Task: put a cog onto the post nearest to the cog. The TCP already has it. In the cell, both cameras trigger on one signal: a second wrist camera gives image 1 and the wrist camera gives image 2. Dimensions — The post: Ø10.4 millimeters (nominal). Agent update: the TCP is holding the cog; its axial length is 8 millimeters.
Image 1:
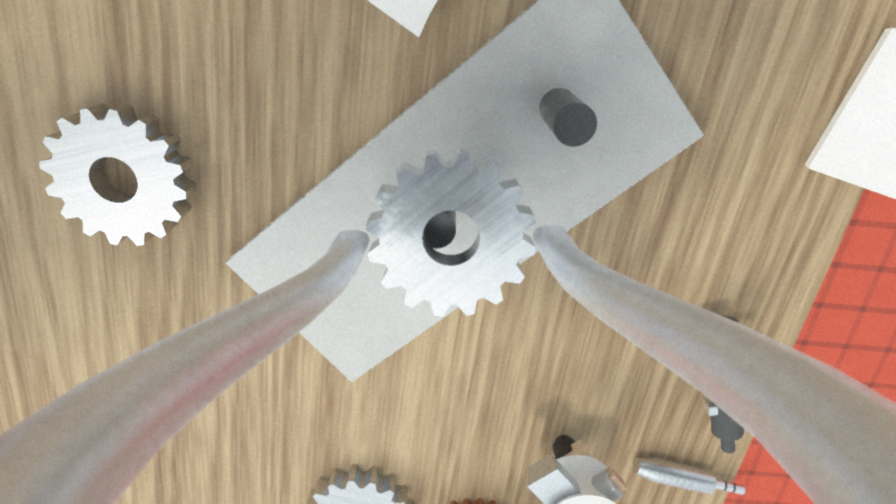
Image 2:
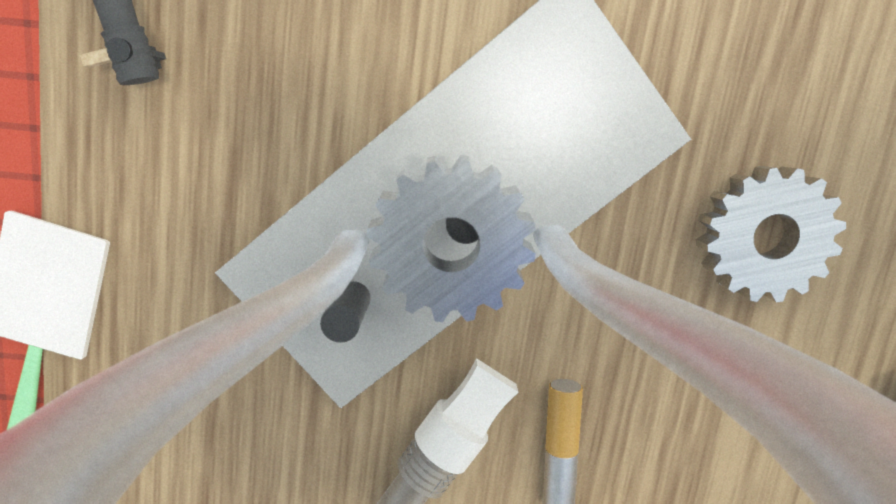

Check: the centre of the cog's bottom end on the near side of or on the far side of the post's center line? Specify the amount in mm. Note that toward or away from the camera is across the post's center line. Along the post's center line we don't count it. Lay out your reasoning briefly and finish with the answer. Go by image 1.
Leading end at [450, 228], post at [435, 230]
Gap along the axis ≈ 4.1 mm
Pushed straight on, it lands at [450, 222]
Its miss has a component of 7.8 px to the near side
Scale that way ≈ 3.64 px/mm
Offset = 7.8 / 3.64 = 2.1 mm
=> near side, 2.1 mm
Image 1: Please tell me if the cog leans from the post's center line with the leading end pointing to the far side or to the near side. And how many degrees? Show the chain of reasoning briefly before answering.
Leading end at [450, 228]
10 mm back along its center line: [451, 240]
If it were straight, that would be at [450, 244]
The difference has a component of 3.9 px to the near side
At about 3.95 px/mm, that's 3.9 / 3.95 = 1.0 mm
Its rear end leans asin(1.0 / 10) = 6° that way, so its leading end points to the far side
=> far side, 6°
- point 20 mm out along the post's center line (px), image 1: [433, 263]
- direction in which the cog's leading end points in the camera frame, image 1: [0.00, -0.31, 0.95]
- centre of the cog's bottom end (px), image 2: [451, 235]
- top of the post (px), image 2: [466, 224]
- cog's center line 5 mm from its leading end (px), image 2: [451, 240]
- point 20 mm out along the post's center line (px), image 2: [469, 239]
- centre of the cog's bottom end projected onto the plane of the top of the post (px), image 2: [451, 231]
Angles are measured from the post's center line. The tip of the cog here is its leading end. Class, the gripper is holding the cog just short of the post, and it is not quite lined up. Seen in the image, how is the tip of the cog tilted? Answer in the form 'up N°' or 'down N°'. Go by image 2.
up 6°
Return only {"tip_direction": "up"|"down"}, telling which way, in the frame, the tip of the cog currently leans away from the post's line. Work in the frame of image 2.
{"tip_direction": "up"}
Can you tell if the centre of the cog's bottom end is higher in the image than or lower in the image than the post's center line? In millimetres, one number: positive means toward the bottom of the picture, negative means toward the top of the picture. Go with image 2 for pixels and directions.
2.0
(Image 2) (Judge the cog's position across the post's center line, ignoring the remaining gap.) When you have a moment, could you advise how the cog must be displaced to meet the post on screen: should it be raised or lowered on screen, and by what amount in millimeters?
Raised, 2.0 mm
